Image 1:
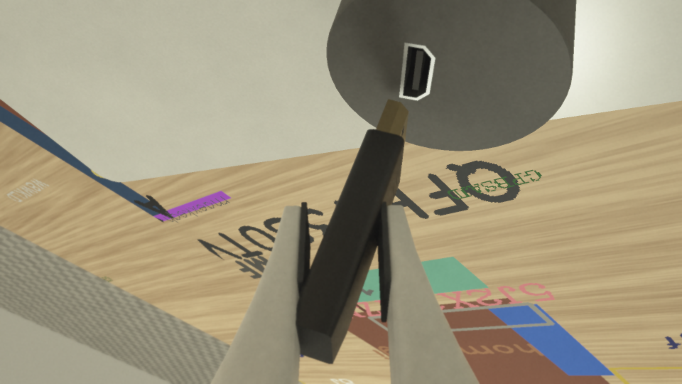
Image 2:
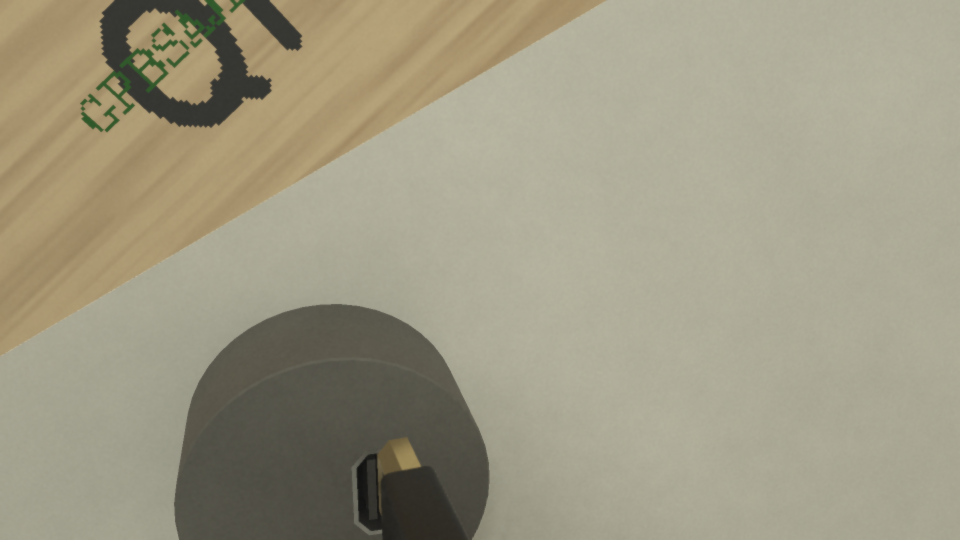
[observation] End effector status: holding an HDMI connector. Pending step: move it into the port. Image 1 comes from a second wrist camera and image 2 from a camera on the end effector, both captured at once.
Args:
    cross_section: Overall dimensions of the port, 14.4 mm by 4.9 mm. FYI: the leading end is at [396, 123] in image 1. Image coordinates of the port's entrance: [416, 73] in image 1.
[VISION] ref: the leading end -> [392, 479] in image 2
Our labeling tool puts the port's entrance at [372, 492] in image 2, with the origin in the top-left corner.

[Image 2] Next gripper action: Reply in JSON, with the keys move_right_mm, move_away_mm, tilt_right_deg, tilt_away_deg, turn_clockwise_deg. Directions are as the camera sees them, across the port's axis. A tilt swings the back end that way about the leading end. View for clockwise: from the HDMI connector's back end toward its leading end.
{"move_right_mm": -3.4, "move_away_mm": 6.9, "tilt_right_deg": -5, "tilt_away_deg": -2, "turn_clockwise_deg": 0}
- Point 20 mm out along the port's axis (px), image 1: [398, 149]
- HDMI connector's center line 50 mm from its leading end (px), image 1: [313, 342]
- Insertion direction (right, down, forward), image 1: [0.24, -0.82, 0.52]
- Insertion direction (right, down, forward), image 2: [-0.25, -0.33, 0.91]
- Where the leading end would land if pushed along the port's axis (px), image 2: [385, 451]
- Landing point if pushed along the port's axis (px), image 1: [403, 96]
